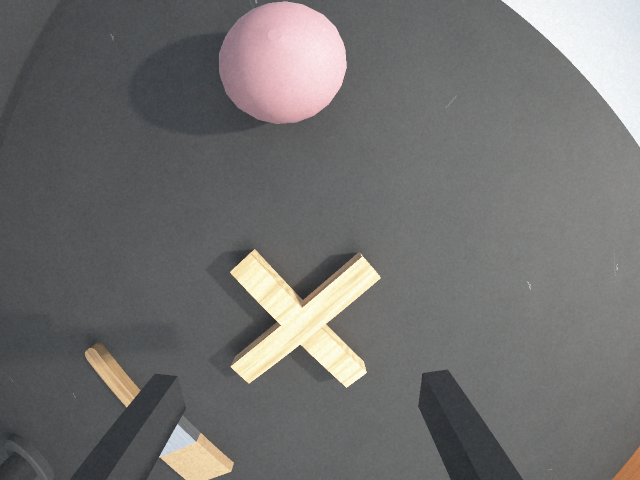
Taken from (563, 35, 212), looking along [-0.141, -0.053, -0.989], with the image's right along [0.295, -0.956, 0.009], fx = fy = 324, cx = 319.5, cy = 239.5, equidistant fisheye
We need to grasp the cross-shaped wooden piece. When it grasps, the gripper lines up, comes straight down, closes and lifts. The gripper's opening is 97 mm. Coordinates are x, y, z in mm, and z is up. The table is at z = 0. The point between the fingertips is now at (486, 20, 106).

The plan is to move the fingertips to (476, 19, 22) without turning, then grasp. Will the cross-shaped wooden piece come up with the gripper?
No.

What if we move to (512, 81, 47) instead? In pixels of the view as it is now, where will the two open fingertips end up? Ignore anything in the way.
(134, 260) and (298, 257)

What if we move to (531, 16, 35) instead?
(247, 258) and (417, 252)
